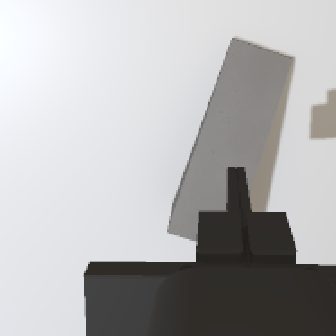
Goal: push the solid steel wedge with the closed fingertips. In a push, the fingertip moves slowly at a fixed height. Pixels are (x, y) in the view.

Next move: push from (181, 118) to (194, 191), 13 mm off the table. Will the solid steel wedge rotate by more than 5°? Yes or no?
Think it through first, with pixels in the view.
In the view, it goes mostly down.
The center of mass is at (222, 162).
The push's line passes left of the center of mass.
Pushing down, left of the center of mass, turns it counterclockwise.
Answer: Yes
